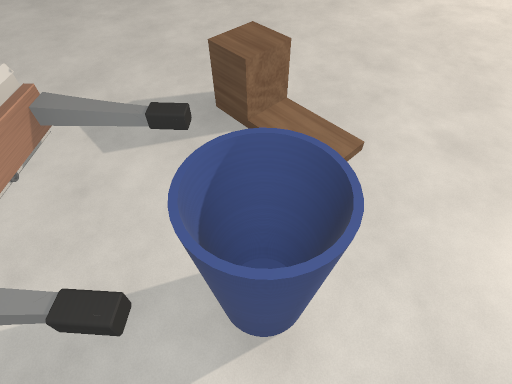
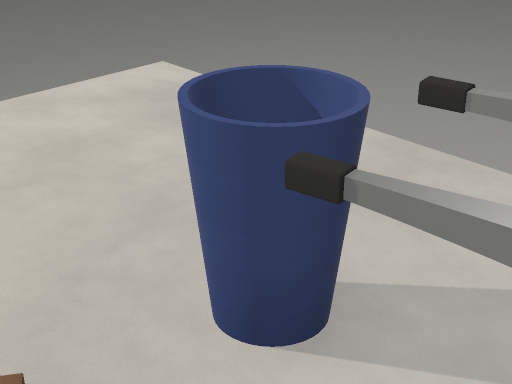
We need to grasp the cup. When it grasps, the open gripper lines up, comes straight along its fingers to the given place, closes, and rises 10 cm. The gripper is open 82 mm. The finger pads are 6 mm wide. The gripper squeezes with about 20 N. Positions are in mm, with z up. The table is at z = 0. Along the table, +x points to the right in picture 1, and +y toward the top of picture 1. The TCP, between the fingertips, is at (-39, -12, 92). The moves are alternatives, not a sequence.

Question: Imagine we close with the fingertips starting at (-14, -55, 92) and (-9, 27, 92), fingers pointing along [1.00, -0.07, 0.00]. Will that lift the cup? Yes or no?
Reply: Yes

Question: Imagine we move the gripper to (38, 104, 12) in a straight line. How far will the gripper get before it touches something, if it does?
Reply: About 28 mm

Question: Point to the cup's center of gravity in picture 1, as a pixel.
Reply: (263, 255)

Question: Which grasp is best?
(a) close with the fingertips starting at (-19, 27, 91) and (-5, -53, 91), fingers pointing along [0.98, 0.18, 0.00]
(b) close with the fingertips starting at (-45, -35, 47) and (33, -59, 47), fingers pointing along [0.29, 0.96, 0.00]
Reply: (a)

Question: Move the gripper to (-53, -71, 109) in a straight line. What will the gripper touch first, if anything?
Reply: Nothing
